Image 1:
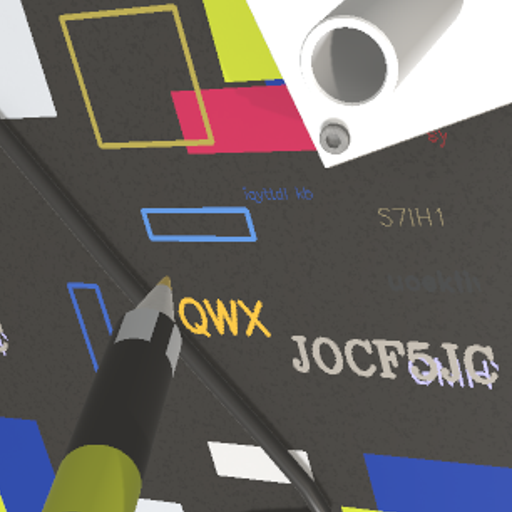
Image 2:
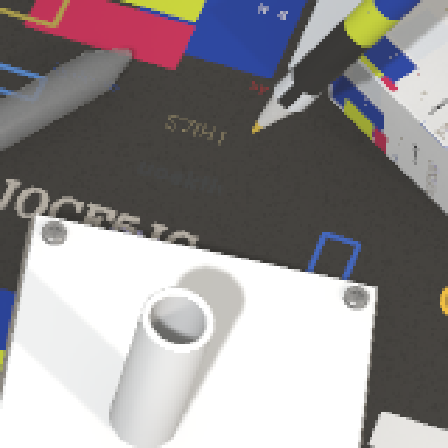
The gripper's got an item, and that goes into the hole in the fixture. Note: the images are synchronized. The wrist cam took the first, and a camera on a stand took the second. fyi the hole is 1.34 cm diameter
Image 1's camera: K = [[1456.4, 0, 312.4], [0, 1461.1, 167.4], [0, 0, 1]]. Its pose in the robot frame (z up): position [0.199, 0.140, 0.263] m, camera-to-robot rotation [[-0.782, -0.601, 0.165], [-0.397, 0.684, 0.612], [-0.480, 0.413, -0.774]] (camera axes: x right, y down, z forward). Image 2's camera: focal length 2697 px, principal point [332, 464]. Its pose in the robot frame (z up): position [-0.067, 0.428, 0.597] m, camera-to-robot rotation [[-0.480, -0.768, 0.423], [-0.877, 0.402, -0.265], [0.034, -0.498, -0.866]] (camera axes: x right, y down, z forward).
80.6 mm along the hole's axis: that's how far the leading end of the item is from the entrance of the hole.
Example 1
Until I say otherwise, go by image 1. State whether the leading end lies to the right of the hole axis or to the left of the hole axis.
right
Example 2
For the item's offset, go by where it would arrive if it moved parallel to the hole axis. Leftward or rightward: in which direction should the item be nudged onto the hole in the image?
Leftward
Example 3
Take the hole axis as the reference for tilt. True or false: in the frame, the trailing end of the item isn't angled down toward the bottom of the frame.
True
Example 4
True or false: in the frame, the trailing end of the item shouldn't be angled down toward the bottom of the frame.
False
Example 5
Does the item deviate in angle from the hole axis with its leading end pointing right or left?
left
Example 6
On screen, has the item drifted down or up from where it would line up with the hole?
Down
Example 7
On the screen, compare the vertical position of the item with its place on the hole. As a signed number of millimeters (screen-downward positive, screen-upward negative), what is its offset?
+1.3 mm
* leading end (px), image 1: [166, 279]
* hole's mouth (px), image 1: [347, 66]
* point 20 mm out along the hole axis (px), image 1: [309, 104]
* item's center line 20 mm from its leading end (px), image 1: [142, 352]
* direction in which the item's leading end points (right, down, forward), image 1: [0.04, -0.32, 0.95]
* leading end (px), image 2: [253, 131]
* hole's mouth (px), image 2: [178, 318]
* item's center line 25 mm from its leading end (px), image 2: [310, 77]
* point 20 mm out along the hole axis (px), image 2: [194, 273]
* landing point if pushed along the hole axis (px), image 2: [183, 327]
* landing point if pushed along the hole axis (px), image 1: [361, 74]
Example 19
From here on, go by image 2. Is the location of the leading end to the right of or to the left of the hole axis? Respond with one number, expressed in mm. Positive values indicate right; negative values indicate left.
1.9
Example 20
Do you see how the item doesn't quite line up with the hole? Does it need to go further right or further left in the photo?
It needs to go further left.
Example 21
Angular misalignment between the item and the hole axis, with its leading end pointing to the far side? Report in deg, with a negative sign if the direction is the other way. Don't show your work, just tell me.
2
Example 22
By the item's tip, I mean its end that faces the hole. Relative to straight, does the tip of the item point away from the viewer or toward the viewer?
away
